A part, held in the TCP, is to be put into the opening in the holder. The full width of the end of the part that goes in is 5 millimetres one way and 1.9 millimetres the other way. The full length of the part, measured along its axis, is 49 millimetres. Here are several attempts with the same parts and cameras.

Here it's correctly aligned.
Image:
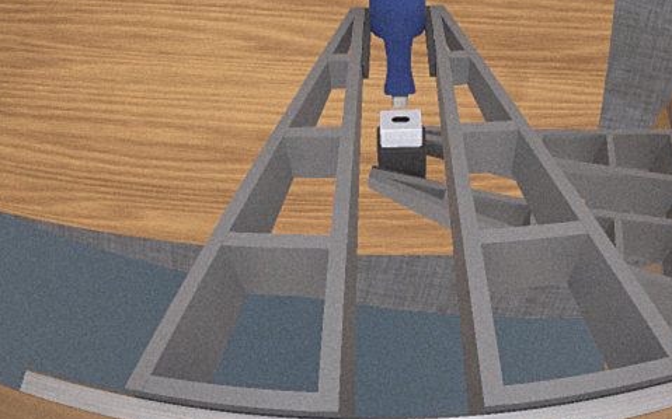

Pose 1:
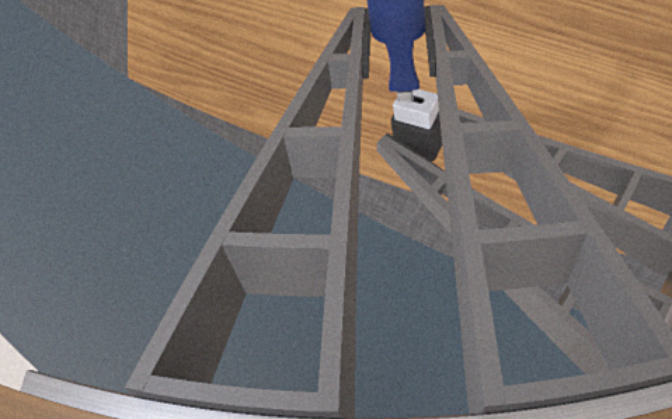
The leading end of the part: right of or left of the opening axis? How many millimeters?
Left, 3 mm

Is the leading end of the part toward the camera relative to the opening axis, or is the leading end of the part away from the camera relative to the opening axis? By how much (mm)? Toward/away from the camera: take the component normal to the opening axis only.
Toward, 5 mm
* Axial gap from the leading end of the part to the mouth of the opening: 6 mm

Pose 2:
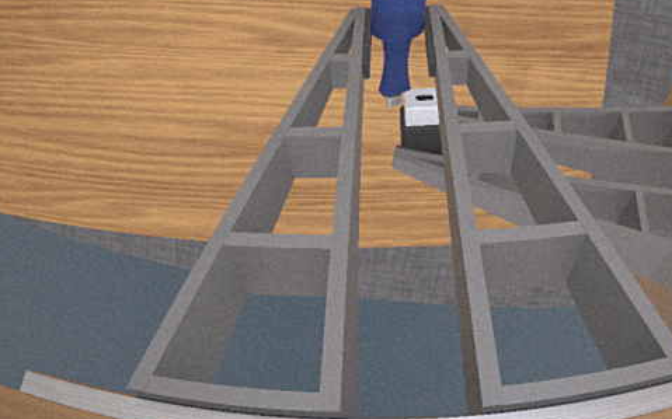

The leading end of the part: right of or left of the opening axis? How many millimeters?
Left, 9 mm

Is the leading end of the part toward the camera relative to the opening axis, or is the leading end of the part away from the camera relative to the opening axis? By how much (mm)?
Toward, 4 mm
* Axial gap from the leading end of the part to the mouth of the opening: 1 mm

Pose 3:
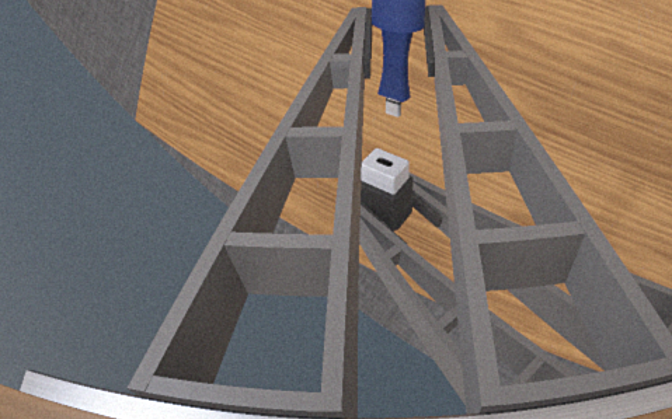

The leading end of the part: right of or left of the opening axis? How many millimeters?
Right, 3 mm

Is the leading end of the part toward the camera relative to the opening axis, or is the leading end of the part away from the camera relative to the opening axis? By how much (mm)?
0 mm
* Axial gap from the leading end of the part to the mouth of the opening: 19 mm

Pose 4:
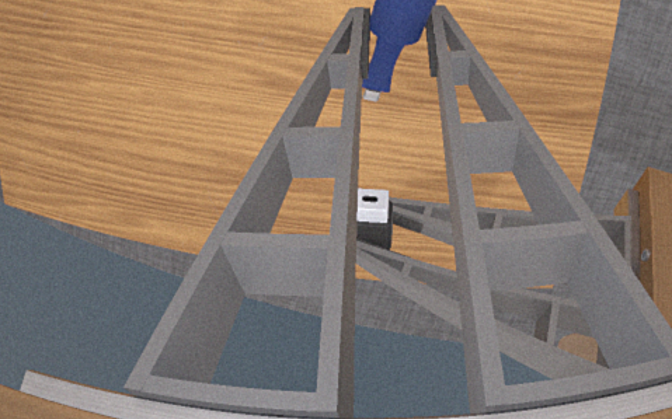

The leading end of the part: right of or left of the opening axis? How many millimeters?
Right, 1 mm

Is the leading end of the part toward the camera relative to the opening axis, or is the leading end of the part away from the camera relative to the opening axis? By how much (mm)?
Away, 6 mm
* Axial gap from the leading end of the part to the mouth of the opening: 41 mm

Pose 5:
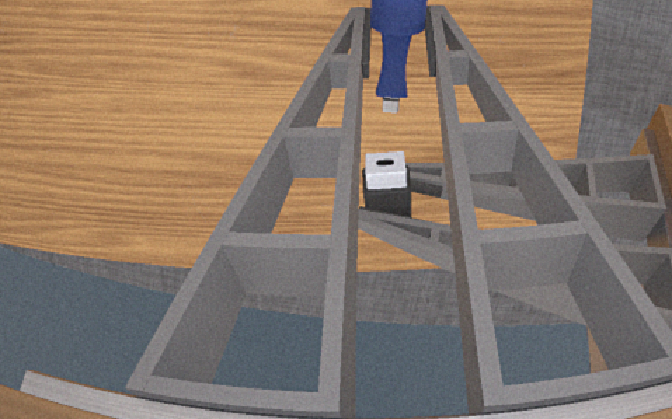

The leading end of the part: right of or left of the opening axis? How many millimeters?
Right, 2 mm

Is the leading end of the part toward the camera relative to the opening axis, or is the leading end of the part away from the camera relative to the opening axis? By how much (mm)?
Away, 3 mm
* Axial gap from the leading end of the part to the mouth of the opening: 19 mm
